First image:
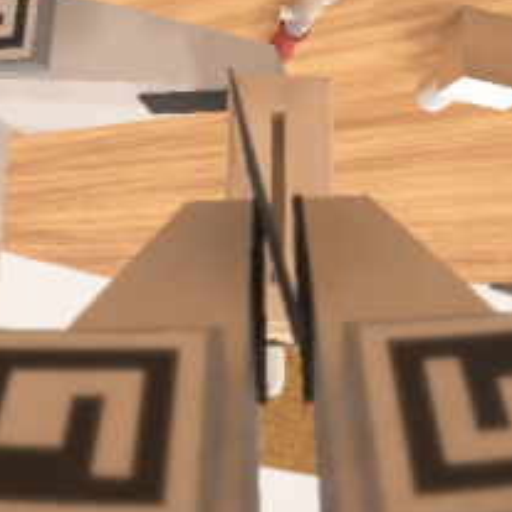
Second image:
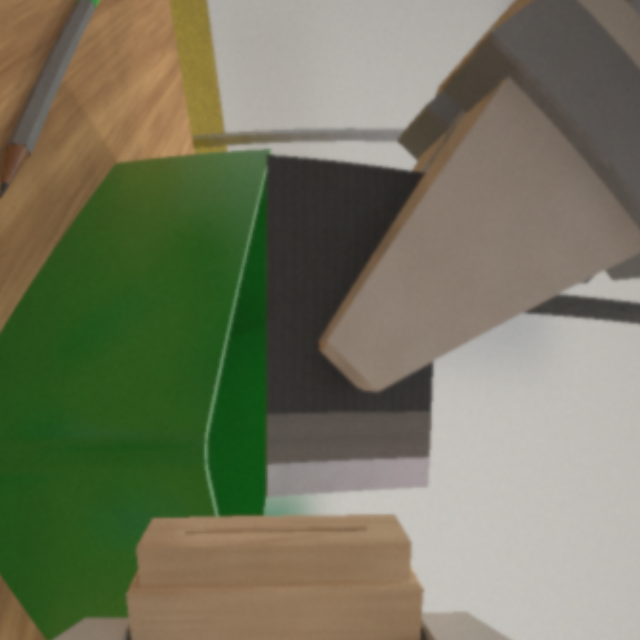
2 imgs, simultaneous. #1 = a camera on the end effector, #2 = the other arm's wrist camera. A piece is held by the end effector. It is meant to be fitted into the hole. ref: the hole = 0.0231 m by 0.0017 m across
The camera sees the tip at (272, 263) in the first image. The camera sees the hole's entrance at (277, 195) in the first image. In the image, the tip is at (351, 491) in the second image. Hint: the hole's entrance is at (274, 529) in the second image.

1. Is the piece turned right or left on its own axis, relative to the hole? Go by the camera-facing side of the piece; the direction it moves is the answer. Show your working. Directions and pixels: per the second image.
Across its tip, its midline runs from (271, 496) to (424, 487)
Matched to the hole, that would run from (267, 491) to (432, 492)
So it's rolled about 16° right
=> Right
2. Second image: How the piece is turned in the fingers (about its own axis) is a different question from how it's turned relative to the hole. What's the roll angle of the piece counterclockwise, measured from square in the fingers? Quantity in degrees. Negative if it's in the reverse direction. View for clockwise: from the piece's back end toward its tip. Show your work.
Across its tip, its midline runs from (271, 496) to (424, 487)
Square in the fingers, that would run from (267, 491) to (431, 491)
So it's rolled about 13° counterclockwise
=> 13
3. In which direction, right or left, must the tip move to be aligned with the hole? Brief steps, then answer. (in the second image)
Tip at (351, 491), hole at (274, 529)
Gap along the axis ≈ 5.0 mm
Pushed straight in, it lands at (350, 529)
Its miss has a component of 76.5 px right
Scale that way ≈ 7.84 px/mm
Offset = 76.5 / 7.84 = 9.8 mm
=> Left
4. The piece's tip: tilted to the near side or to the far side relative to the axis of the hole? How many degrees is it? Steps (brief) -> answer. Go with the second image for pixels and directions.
If it were straight, the piece would be seen about 75° from end-on
It's seen about 77° from end-on
Its back end leans 77 - 75 = 2° to the far side, so its tip points to the near side
=> Near side, 2°
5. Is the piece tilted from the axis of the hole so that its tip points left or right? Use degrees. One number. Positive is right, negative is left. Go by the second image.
-1
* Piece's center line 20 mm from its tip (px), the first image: (270, 239)
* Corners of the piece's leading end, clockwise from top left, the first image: (248, 184), (252, 183), (297, 345), (293, 346)
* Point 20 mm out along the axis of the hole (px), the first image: (270, 155)
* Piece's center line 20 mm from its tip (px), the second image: (354, 331)
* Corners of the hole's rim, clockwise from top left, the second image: (184, 529), (363, 526), (364, 530), (183, 533)
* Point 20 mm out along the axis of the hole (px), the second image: (271, 372)
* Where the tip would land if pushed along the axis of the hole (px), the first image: (274, 269)
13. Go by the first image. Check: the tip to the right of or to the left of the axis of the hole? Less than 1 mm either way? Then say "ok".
ok
